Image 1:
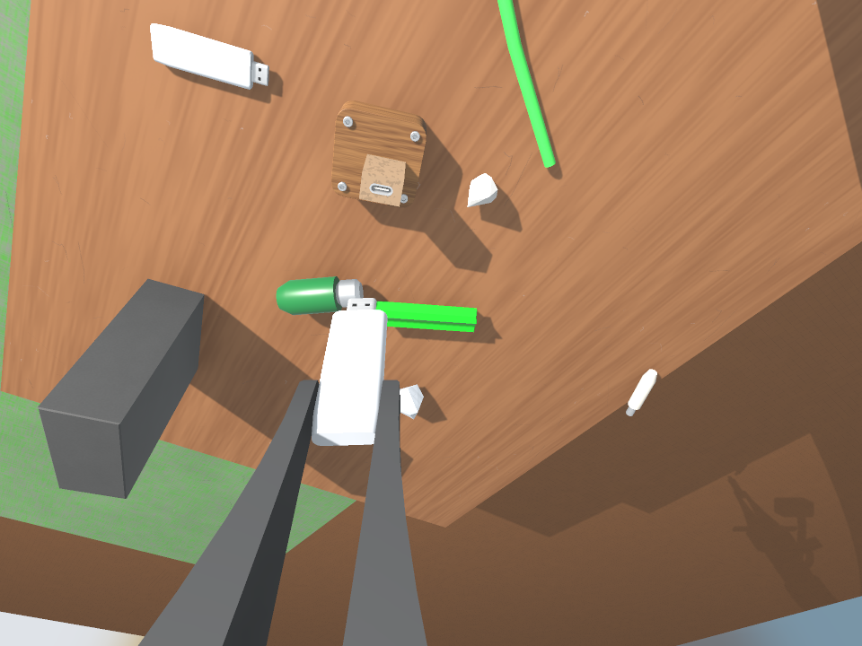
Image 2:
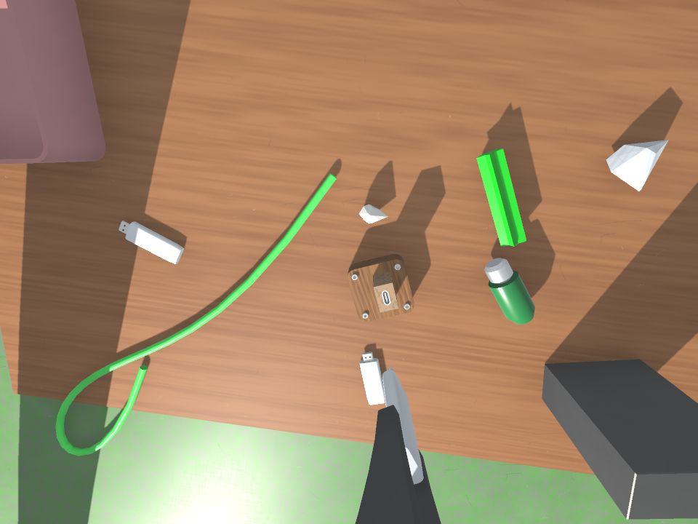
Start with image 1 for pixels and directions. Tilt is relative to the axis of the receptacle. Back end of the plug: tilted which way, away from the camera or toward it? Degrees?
Away from the camera, 2°

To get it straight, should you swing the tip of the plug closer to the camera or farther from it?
farther

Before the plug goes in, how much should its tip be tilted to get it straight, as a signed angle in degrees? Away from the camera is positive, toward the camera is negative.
+2°

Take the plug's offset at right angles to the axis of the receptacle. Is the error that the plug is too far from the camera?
No

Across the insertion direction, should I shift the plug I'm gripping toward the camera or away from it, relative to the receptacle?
I should shift it away from the camera.

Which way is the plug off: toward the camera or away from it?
Toward the camera, 1.0 mm.

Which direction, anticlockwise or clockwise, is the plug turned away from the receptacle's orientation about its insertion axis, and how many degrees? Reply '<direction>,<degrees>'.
anticlockwise,12

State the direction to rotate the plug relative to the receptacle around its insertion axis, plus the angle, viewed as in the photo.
clockwise, 12°

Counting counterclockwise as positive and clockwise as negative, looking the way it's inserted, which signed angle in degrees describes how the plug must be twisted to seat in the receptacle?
-12°

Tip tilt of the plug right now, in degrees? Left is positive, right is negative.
+2°

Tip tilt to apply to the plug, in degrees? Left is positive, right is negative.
-2°
